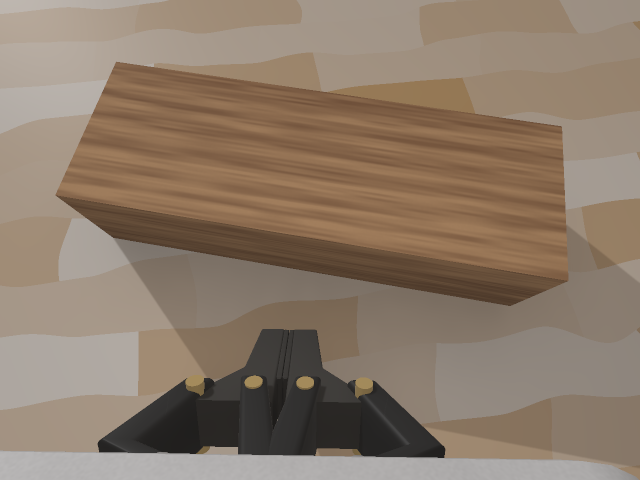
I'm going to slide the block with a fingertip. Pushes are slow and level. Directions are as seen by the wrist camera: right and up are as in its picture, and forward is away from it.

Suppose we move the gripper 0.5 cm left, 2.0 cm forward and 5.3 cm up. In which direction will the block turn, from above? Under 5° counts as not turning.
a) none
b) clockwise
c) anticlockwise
b

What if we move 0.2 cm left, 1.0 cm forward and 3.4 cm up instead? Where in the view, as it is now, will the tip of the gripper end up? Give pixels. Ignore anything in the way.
(285, 248)

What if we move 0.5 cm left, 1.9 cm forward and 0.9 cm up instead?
(280, 311)

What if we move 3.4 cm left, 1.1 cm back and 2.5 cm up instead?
(176, 278)

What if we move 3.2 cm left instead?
(193, 348)
